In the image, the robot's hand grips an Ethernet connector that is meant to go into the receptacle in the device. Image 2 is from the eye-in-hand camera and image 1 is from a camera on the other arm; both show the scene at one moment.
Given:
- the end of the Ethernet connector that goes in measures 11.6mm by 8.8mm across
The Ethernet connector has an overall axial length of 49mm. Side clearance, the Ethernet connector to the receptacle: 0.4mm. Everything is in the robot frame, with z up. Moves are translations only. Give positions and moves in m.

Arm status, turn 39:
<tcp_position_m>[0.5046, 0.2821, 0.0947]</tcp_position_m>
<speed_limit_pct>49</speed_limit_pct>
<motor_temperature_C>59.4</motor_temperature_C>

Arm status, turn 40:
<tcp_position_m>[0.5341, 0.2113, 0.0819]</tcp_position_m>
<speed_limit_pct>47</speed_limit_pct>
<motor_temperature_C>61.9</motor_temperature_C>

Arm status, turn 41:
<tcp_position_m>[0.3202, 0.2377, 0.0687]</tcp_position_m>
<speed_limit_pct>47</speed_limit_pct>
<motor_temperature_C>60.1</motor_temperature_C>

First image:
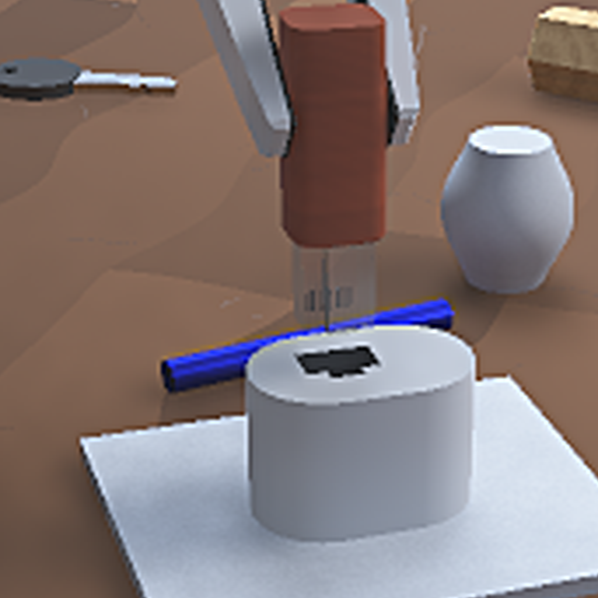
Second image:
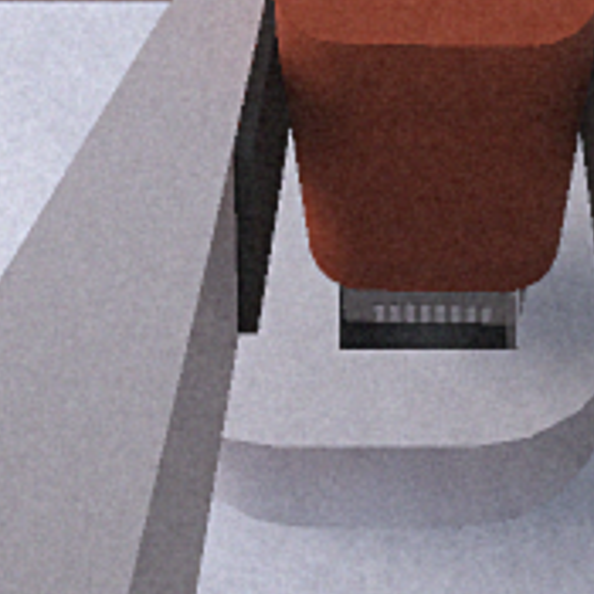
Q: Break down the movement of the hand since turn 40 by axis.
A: [-0.2139, 0.0264, -0.0132]
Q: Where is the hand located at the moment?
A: [0.3202, 0.2377, 0.0687]
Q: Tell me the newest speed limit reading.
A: 47%
